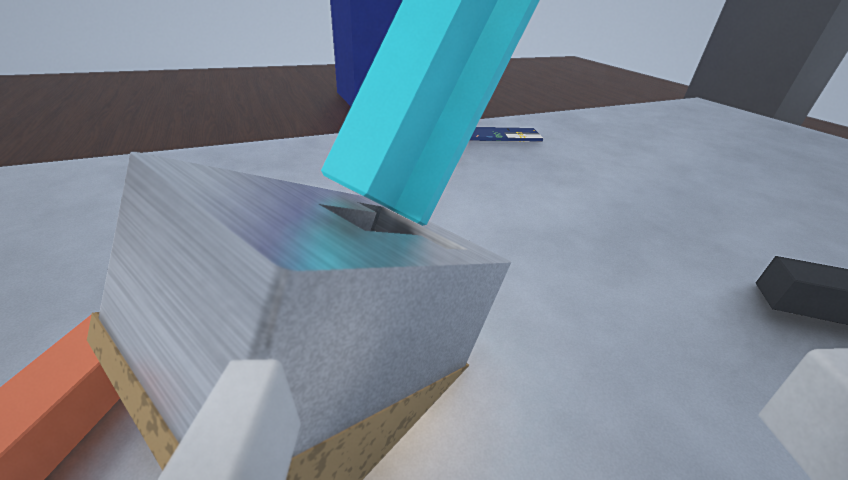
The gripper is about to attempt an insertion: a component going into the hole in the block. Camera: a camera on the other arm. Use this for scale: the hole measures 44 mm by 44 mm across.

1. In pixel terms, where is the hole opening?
(386, 222)
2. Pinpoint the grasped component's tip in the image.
(365, 197)
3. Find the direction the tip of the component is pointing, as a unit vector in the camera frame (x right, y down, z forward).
[-0.45, 0.89, 0.05]
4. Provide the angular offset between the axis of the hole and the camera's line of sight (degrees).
80°
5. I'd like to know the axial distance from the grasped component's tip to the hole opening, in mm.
5 mm
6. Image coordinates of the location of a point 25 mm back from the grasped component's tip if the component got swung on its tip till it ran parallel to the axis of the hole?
(388, 128)
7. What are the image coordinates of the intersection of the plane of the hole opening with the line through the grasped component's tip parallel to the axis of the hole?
(361, 209)
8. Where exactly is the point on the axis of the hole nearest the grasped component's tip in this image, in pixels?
(391, 209)
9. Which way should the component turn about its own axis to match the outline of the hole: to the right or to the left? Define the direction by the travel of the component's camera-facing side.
left
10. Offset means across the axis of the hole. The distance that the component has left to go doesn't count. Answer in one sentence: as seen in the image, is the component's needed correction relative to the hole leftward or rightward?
Its needed correction is rightward.
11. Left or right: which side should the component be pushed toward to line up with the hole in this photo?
right
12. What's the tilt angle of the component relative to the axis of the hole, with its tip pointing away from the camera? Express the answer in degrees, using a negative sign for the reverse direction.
-8
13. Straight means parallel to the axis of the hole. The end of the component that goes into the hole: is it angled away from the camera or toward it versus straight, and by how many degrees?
Toward the camera, 8°
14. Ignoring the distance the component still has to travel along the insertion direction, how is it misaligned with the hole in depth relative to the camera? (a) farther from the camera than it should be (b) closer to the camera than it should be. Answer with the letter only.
a
